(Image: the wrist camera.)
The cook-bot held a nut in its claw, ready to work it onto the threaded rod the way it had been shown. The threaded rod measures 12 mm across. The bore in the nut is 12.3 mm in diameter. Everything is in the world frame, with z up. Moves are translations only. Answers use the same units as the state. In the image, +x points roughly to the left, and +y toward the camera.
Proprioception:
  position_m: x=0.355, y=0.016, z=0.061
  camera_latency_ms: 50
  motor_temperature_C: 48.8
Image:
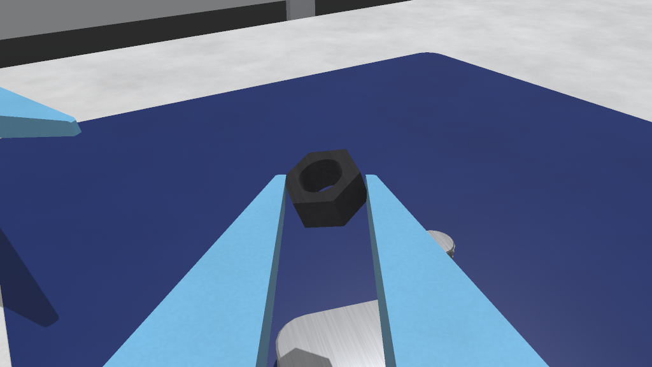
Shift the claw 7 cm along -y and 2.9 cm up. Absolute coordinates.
x=0.355, y=-0.054, z=0.090

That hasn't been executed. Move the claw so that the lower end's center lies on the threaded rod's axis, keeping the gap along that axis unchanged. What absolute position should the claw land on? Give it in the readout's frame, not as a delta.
x=0.325, y=0.017, z=0.061

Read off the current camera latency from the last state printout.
50 ms
